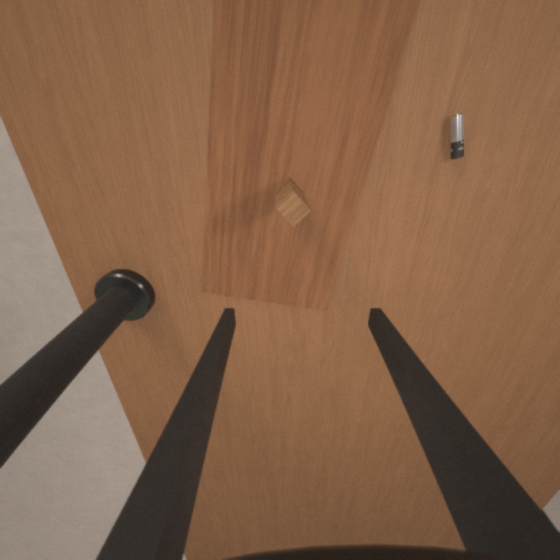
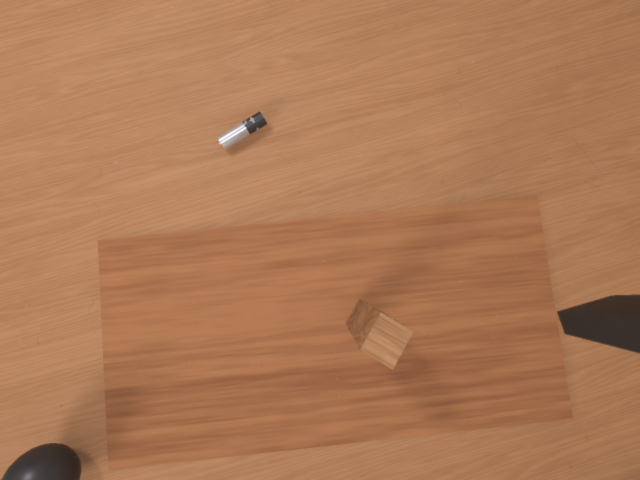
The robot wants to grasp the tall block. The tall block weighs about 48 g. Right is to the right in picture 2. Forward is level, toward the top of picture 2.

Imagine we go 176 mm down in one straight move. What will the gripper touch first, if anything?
Nothing
